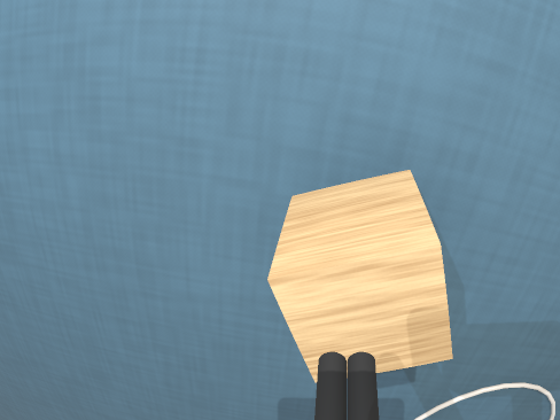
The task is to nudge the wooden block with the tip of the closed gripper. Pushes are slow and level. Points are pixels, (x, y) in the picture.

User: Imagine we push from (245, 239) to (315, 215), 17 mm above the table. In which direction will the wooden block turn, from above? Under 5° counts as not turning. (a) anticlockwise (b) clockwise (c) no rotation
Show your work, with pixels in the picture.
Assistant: In the picture, it goes mostly right.
The center of mass is at (365, 270). Projected to the push's height, it's at (364, 253).
The push's line passes above the center of mass.
Pushing right, above the center of mass, turns it clockwise.
Answer: b
